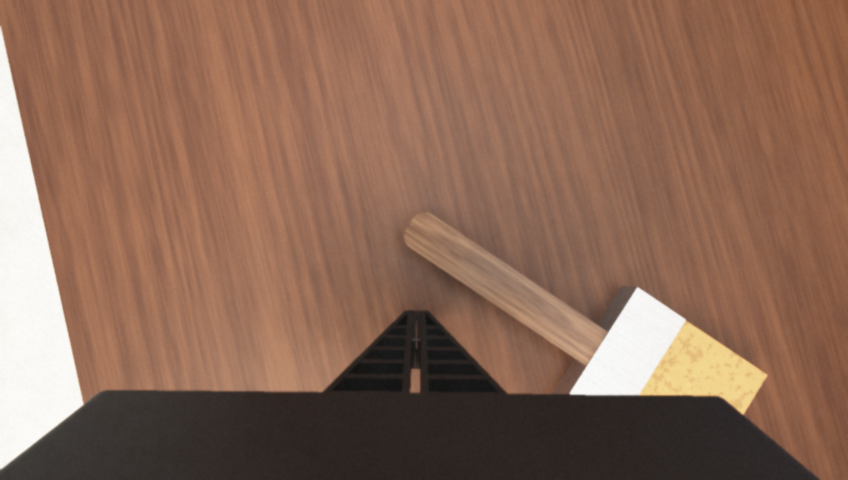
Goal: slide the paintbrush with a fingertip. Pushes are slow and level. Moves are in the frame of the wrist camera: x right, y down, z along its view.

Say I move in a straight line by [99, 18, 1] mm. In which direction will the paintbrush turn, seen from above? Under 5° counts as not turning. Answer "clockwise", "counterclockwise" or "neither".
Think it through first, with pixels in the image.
The push goes from [416, 323] to [633, 361].
In the image, it goes mostly right.
The center of mass is at [603, 354].
The push's line passes through the center of mass.
Pushing right, through the center of mass, slides it with almost no turn.
Answer: neither

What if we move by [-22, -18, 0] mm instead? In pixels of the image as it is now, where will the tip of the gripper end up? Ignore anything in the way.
[367, 283]
